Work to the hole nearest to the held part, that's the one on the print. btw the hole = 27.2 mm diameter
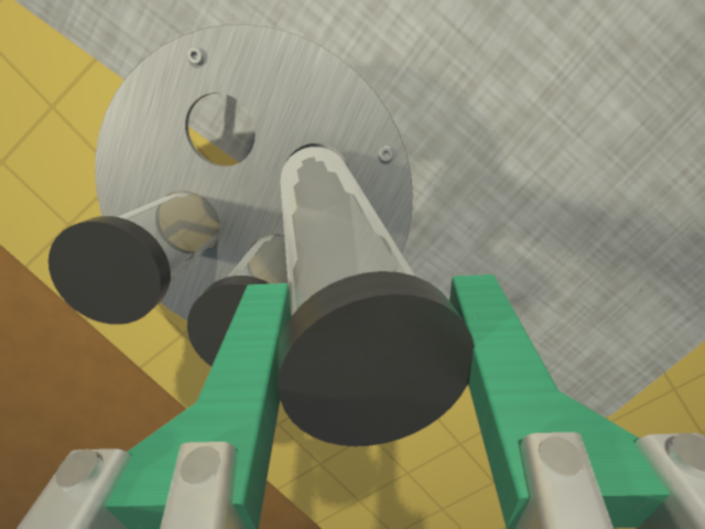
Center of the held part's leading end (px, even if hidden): (315, 181)
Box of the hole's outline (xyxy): [283, 143, 350, 211]
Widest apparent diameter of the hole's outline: 69 px
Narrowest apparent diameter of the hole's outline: 67 px
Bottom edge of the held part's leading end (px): (315, 210)
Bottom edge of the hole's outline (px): (317, 211)
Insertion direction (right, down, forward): [0.02, -0.35, 0.94]
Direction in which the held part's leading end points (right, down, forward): [-0.18, -0.48, 0.86]

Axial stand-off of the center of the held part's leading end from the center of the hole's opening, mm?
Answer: Unclear when looking along the axis: probably 4 to 21 mm. A side view would settle it.
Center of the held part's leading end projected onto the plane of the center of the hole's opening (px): (317, 178)
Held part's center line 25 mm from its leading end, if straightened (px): (307, 193)

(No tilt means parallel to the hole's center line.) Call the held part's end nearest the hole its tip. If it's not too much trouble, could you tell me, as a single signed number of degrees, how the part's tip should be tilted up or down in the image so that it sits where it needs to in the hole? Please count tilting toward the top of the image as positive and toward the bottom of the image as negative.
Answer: -8°

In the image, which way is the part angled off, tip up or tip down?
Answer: Tip up

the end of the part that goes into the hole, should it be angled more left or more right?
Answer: right

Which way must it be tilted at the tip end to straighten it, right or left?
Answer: right
